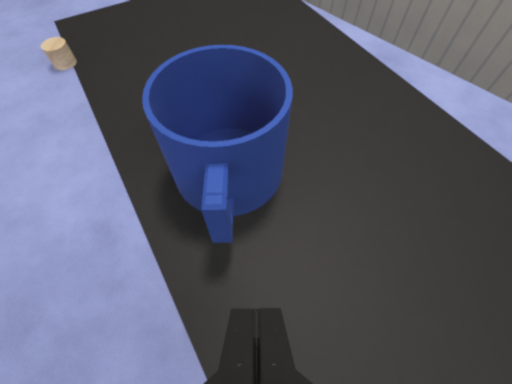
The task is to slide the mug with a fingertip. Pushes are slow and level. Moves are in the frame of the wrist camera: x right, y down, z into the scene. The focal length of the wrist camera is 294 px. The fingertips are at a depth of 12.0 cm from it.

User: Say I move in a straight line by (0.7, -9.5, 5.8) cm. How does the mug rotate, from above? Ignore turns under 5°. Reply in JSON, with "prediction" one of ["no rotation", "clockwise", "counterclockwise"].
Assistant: {"prediction": "counterclockwise"}

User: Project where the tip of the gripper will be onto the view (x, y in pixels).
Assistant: (268, 128)

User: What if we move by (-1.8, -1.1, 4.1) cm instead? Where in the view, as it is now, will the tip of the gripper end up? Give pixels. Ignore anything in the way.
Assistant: (223, 277)

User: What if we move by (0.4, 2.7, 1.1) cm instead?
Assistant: (264, 382)

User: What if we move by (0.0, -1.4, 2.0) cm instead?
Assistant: (256, 282)

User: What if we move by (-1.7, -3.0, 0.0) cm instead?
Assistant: (213, 259)

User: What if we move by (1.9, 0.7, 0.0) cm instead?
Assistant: (303, 349)

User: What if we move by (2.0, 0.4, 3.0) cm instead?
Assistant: (295, 312)

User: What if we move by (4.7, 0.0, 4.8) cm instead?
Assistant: (339, 292)
